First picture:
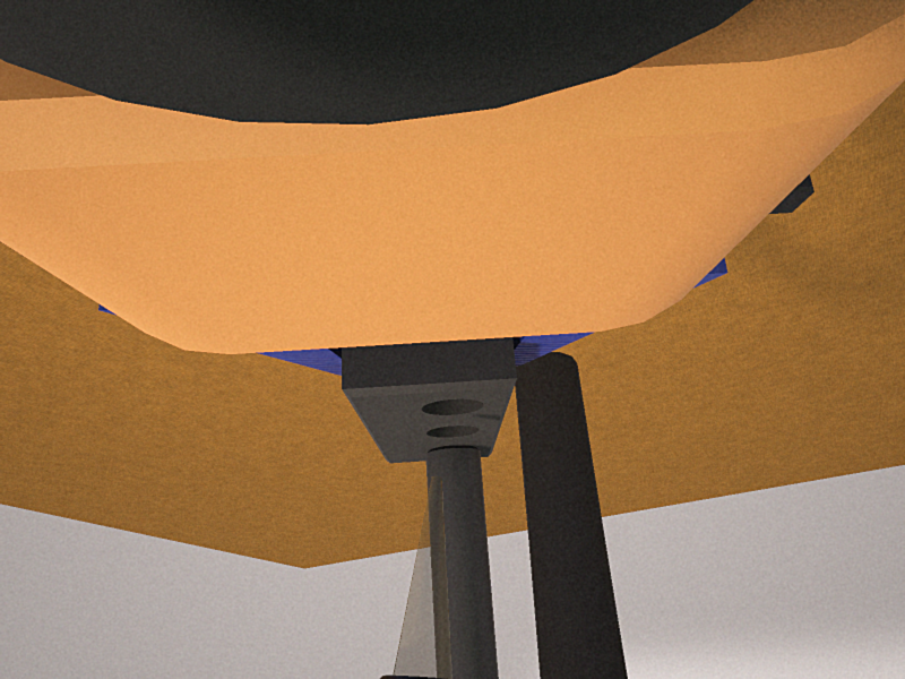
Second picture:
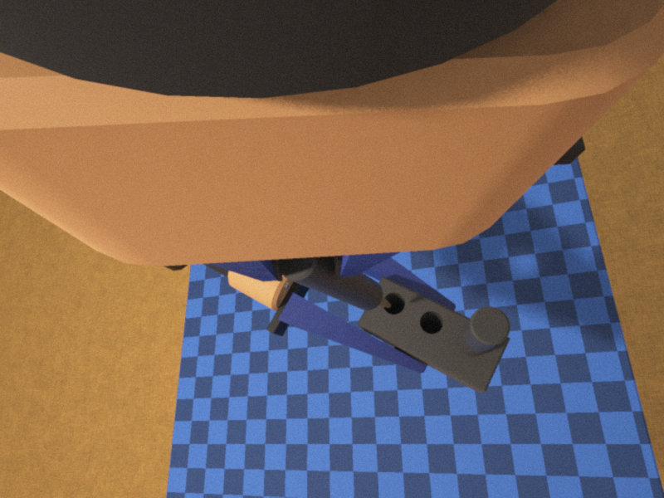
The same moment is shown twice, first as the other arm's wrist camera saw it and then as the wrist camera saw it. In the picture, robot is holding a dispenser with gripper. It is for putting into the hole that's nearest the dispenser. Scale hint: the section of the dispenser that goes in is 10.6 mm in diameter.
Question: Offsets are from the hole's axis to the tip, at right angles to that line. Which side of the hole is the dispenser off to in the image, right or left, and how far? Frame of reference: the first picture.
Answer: Left, 4.3 mm

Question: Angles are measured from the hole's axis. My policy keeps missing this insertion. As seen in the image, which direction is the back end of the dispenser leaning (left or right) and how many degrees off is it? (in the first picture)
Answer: Left, 7 degrees

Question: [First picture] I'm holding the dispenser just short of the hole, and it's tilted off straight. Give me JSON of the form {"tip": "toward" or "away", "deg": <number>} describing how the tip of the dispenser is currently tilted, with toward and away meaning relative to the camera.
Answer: {"tip": "away", "deg": 11}
